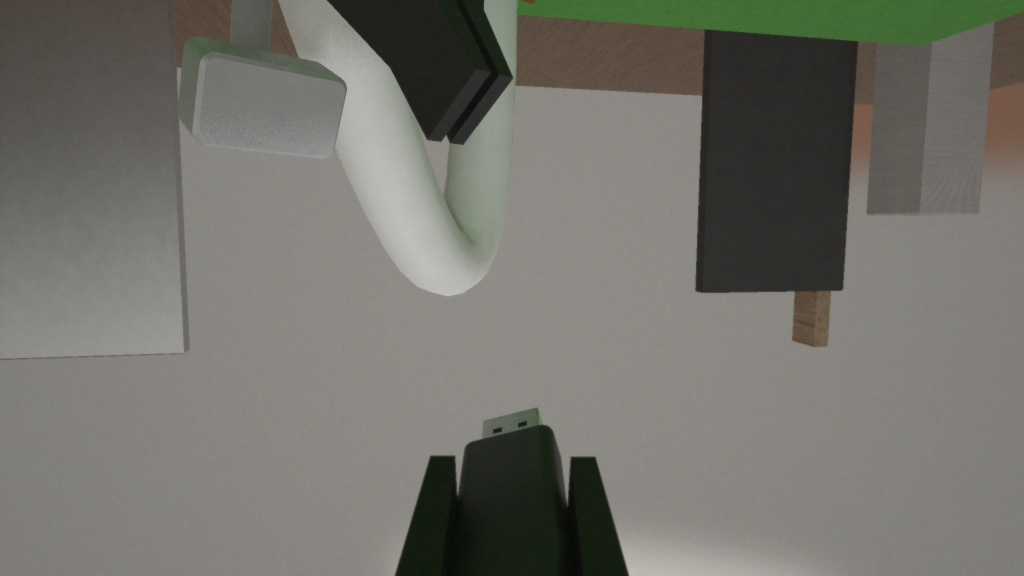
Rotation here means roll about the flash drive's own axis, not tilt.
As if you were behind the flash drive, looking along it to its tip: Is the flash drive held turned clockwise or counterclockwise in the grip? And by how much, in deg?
Counterclockwise, 16°
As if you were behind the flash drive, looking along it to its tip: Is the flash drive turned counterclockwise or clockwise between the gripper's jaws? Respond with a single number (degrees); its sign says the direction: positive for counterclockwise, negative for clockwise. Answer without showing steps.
+16
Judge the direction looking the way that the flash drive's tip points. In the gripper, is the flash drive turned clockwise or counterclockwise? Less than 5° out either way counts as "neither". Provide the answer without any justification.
Counterclockwise
